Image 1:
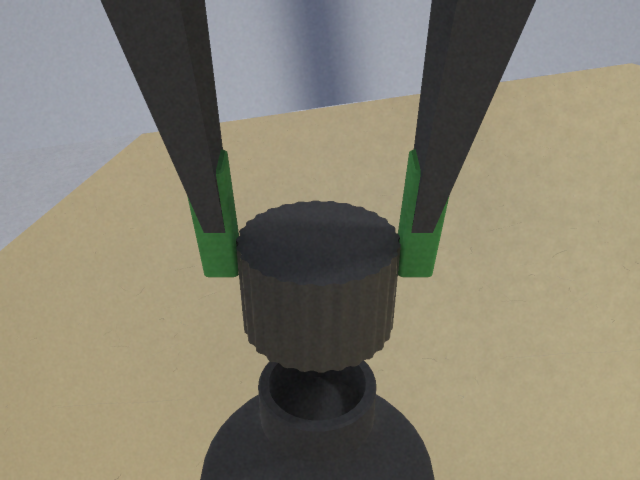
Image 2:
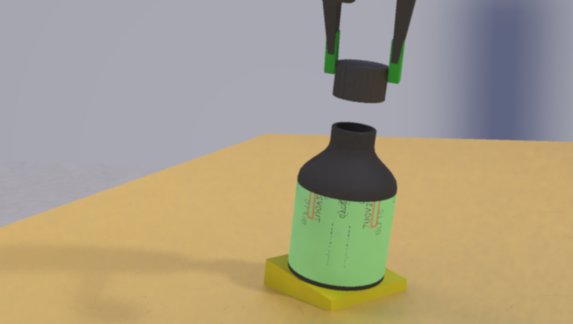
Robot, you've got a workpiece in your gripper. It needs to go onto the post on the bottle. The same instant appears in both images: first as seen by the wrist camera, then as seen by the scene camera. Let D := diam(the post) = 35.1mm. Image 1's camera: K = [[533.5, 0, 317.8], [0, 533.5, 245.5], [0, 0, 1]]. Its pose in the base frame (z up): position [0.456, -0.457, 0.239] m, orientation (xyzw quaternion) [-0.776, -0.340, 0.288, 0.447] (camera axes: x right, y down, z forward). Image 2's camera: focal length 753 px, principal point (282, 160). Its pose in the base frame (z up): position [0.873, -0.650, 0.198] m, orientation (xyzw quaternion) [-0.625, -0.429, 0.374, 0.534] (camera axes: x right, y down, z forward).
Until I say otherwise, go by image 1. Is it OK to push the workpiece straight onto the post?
Yes. It's lined up and straight, so push it straight on.
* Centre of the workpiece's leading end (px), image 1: (318, 318)
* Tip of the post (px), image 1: (317, 381)
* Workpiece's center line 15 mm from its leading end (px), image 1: (318, 273)
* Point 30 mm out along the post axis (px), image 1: (317, 301)
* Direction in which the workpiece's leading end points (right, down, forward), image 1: [0.00, 0.85, 0.53]
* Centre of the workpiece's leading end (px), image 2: (358, 97)
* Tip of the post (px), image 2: (354, 127)
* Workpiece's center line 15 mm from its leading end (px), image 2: (361, 77)
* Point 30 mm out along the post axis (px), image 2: (359, 89)
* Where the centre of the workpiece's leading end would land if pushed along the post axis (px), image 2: (354, 127)
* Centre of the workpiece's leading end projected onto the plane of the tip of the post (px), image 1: (318, 381)
